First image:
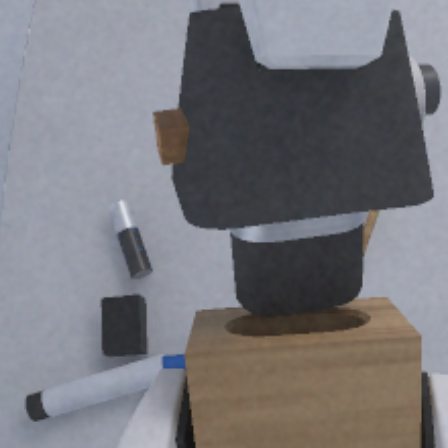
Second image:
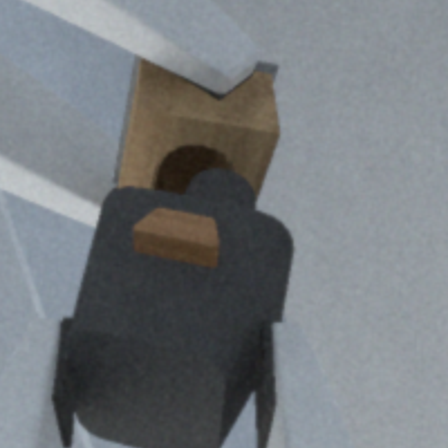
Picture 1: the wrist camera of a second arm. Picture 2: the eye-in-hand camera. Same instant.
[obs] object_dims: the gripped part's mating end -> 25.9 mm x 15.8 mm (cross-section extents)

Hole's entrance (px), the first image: (297, 321)
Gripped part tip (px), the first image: (299, 293)
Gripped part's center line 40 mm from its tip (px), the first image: (292, 98)
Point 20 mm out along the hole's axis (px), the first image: (291, 217)
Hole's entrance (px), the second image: (190, 193)
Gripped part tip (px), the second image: (221, 212)
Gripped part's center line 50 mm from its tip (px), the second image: (155, 375)
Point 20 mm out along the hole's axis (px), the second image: (189, 254)
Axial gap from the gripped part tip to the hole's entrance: 4 mm
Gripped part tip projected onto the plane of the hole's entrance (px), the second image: (221, 202)
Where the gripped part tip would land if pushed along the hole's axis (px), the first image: (300, 311)
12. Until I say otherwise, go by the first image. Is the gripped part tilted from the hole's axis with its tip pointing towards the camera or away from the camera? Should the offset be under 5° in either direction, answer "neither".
Away
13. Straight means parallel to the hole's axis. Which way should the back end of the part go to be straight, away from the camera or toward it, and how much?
Away from the camera, 16 degrees.
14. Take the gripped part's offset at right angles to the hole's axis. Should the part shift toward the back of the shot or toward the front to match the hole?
Toward the front
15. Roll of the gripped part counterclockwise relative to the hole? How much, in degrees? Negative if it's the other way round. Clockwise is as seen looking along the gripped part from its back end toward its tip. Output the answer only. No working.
+10
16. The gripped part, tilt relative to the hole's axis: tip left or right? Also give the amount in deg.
Left, 1°
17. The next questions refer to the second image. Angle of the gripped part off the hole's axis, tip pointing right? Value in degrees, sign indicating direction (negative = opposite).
+15
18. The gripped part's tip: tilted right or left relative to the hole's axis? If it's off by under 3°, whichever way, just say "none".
Right
